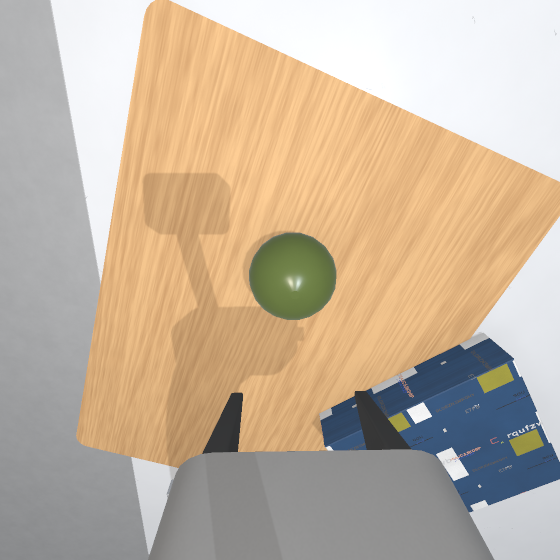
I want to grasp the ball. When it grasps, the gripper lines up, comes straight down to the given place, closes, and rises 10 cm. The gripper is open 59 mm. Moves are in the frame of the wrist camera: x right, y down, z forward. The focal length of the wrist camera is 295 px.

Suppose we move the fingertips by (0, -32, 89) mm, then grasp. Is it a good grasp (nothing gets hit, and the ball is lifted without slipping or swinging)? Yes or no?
No

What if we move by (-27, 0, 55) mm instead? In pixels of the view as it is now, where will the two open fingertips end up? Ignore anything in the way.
(214, 365) and (296, 364)

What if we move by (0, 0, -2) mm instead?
(242, 396) and (355, 395)

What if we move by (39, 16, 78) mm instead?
(304, 376) and (378, 375)

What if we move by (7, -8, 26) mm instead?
(259, 366) and (354, 365)
